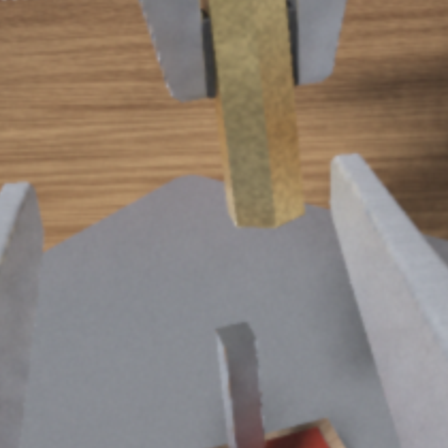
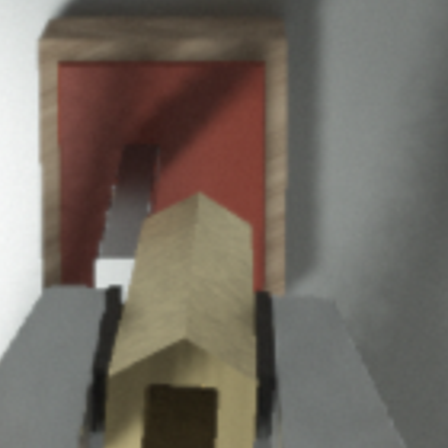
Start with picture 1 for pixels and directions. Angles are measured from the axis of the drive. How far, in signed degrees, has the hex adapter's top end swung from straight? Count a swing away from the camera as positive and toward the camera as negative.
+6°

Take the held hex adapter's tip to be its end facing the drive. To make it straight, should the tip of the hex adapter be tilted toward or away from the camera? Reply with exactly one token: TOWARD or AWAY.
AWAY

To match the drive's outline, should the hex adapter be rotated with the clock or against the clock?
against

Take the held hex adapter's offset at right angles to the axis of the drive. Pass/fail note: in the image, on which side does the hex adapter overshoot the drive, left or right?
Right

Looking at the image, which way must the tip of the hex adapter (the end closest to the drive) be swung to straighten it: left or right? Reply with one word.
left

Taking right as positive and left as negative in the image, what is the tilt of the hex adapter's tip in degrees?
2°

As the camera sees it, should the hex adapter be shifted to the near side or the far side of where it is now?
the near side
